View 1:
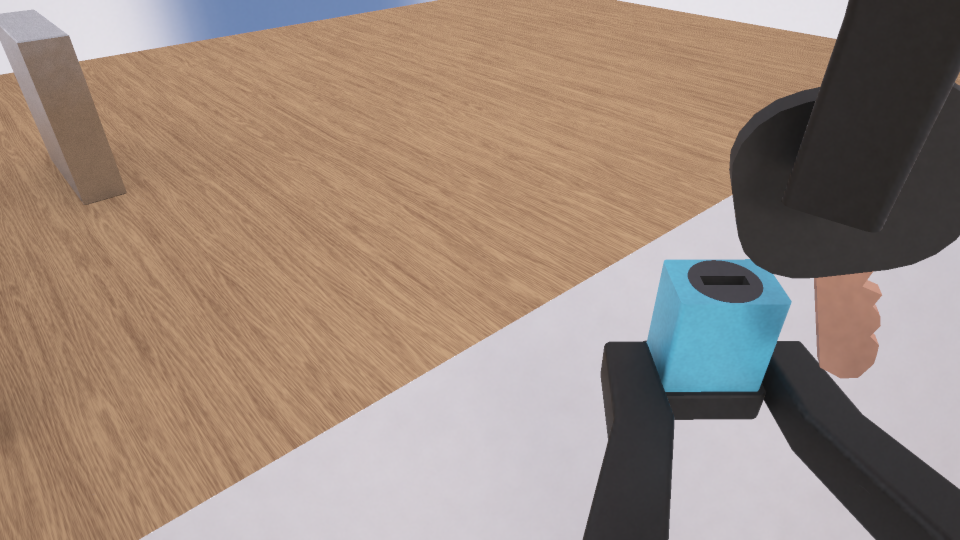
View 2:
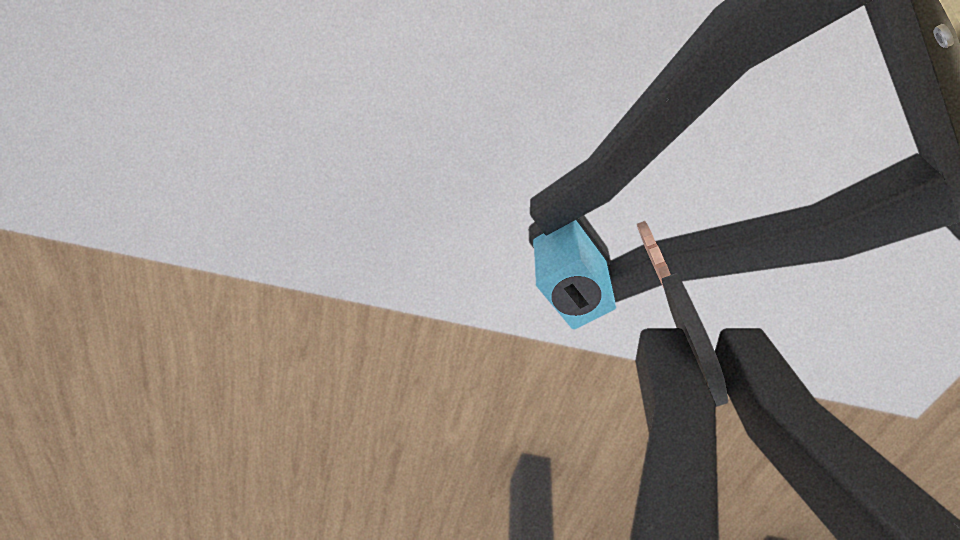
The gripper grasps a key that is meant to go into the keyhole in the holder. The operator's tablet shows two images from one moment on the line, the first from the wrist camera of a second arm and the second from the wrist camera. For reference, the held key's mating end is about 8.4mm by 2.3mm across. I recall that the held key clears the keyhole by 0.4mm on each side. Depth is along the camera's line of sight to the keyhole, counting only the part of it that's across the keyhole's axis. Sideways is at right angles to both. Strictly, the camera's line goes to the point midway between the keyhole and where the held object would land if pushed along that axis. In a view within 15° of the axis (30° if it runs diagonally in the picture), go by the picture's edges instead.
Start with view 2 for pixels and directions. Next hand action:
Swing the key's tail end 6.8 degrees left and 18.3 degrees to the near side, pivoting on its tip. Twist it 13.4 degrees counterclockwise, as seen from its tail end. Shift the key 21.3 mm left and 19.4 mm to the far side. Then push it straight in.
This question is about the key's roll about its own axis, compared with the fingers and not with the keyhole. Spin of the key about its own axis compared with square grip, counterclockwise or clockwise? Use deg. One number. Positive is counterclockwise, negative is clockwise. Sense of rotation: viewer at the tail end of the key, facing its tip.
22.2
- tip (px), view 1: (848, 372)
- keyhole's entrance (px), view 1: (724, 280)
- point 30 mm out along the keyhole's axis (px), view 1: (765, 139)
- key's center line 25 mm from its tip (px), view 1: (847, 253)
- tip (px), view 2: (641, 225)
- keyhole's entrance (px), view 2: (576, 296)
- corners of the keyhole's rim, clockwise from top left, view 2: (563, 288), (572, 283), (589, 304), (580, 308)
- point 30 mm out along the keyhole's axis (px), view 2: (586, 369)
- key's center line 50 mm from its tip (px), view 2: (718, 393)
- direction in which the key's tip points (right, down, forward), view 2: [-0.16, -0.76, 0.63]
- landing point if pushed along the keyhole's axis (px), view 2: (640, 223)
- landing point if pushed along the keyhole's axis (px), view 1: (846, 376)
